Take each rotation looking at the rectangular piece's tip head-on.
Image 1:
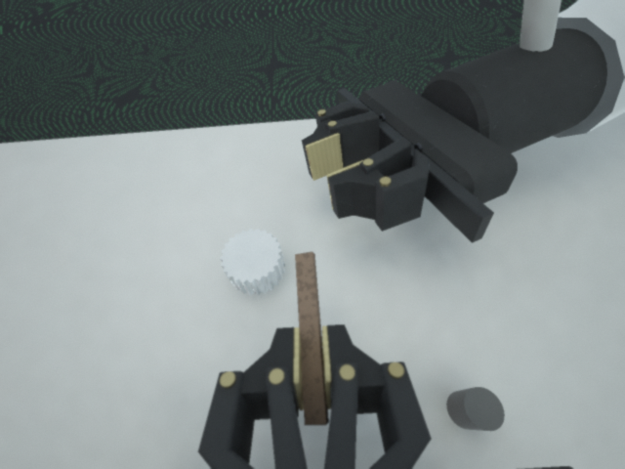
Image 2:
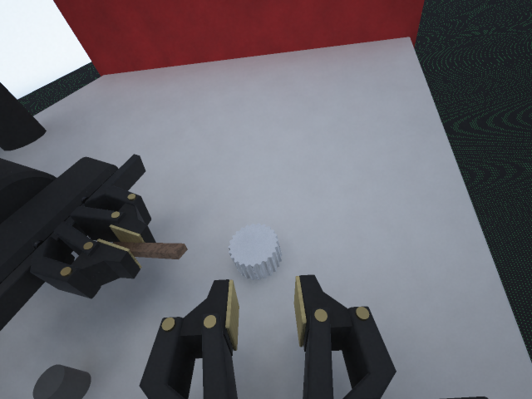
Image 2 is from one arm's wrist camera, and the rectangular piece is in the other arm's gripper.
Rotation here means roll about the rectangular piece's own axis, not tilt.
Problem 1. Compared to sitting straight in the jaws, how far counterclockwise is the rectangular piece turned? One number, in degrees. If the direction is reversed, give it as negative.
-15
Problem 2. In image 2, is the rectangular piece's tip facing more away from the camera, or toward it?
Toward
